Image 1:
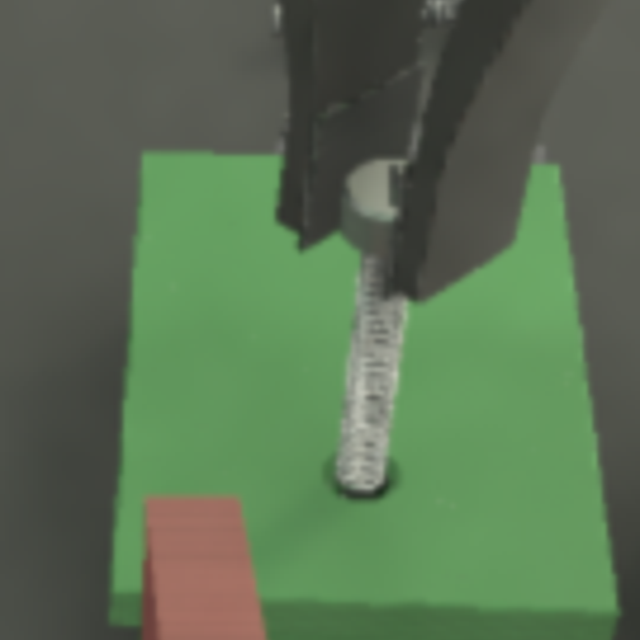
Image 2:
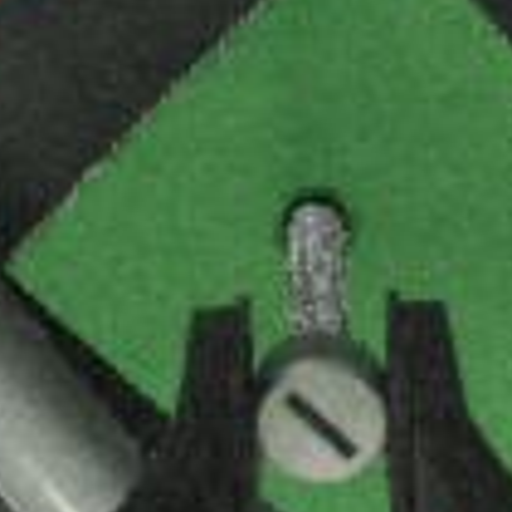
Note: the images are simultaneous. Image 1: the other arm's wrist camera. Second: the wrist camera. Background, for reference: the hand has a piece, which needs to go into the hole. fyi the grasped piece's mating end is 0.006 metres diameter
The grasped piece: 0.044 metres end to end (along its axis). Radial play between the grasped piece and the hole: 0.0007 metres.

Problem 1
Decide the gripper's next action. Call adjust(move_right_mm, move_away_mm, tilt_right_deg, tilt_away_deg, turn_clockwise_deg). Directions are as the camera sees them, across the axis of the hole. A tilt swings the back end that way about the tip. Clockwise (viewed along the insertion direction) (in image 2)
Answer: adjust(0.0, 0.3, 0, 0, 0)
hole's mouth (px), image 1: (361, 474)
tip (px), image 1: (359, 475)
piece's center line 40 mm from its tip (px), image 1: (391, 216)
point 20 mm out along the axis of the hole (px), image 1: (376, 352)
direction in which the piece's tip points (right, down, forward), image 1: [0.02, 0.68, 0.73]
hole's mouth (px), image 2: (315, 228)
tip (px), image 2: (315, 226)
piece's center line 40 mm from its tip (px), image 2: (321, 401)
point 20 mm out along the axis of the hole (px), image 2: (318, 303)
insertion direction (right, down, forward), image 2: [0.00, -0.47, 0.88]
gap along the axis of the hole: 0 mm
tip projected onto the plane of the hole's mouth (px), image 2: (315, 226)
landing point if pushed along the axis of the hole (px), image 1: (359, 475)
